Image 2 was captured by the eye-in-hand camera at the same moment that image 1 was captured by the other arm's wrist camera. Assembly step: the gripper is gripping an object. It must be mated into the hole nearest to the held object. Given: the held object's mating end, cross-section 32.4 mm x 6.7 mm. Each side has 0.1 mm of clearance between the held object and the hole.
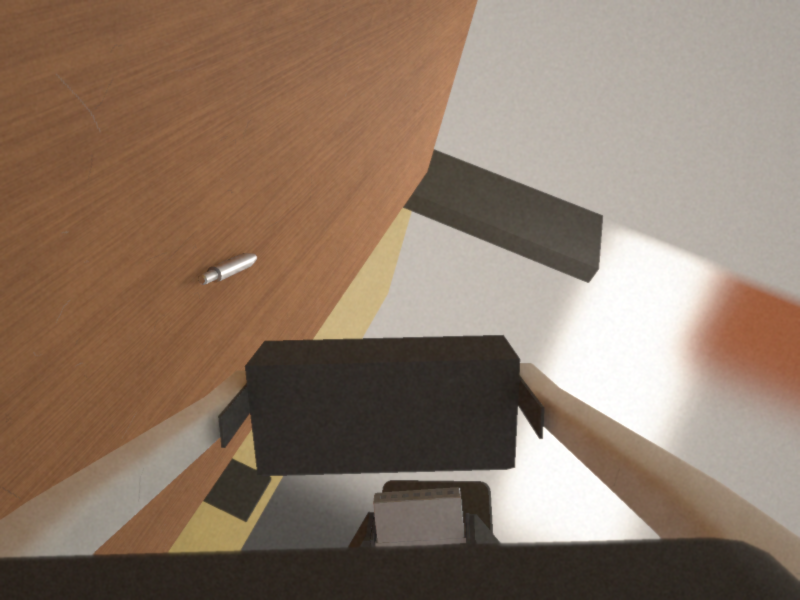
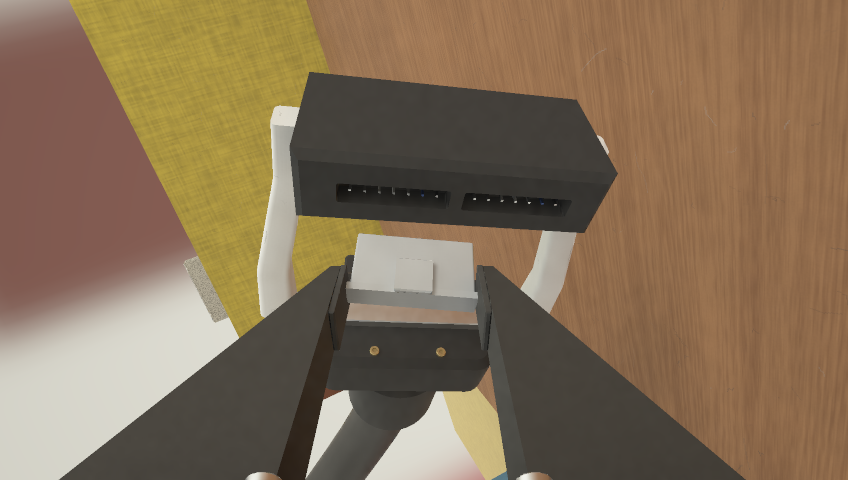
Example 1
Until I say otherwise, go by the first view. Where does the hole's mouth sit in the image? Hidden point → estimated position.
x=433, y=456
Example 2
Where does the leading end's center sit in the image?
x=416, y=494
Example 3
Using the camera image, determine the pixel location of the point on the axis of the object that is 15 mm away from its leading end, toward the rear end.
x=420, y=530
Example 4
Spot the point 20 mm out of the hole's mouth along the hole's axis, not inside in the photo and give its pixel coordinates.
x=433, y=500
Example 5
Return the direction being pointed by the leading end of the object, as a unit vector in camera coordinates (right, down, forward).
[-0.10, -0.98, -0.17]
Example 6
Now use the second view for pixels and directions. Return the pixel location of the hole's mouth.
x=393, y=196
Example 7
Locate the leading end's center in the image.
x=415, y=244
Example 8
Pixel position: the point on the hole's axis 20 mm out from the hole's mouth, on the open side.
x=394, y=248
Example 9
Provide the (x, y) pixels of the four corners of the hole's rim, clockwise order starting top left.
x=336, y=183, x=451, y=191, x=447, y=209, x=336, y=201
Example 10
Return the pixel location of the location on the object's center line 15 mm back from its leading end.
x=412, y=289
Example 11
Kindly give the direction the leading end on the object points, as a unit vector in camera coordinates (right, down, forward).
[0.04, -0.78, 0.62]
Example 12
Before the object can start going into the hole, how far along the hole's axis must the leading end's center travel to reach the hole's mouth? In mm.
10.6 mm
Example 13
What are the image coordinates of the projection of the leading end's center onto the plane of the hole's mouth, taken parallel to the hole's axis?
x=414, y=218
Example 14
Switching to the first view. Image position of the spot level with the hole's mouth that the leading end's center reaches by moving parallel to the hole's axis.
x=416, y=469
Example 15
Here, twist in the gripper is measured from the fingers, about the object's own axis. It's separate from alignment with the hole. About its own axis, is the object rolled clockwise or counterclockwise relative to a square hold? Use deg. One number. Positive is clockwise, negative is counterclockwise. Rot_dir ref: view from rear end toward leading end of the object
+5
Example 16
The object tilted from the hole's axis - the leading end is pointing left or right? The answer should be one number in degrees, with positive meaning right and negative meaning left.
-5
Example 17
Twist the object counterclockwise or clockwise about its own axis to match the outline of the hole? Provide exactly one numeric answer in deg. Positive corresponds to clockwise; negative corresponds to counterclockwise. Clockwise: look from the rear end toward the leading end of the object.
+3
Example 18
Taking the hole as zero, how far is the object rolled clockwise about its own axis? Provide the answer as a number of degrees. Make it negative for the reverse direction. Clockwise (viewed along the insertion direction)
-3
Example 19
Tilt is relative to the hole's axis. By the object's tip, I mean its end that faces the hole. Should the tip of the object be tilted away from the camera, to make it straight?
No
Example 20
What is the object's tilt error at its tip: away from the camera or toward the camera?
The tip is off by 5° away from the camera.
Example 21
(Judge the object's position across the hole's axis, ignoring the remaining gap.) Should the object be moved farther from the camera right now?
Yes
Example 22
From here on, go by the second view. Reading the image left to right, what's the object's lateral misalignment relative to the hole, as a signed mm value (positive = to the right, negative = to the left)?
+5.7 mm
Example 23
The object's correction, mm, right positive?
-5.7 mm
